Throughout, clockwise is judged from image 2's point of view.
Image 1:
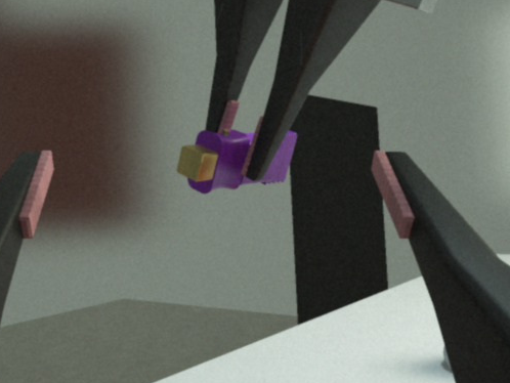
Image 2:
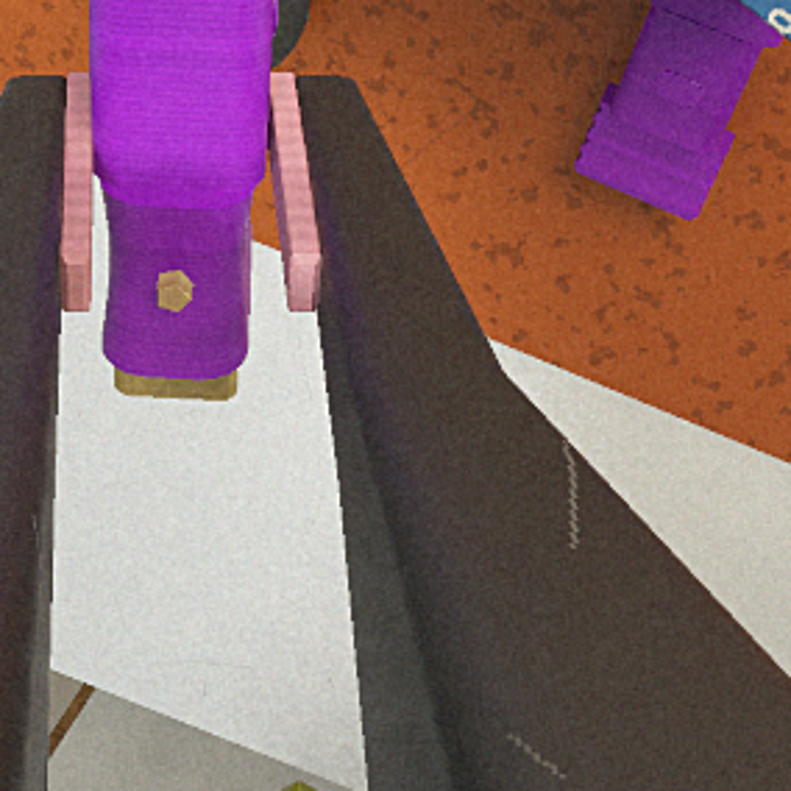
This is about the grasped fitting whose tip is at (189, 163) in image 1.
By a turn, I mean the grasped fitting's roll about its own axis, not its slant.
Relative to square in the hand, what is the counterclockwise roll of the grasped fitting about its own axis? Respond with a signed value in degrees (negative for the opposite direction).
-4.9
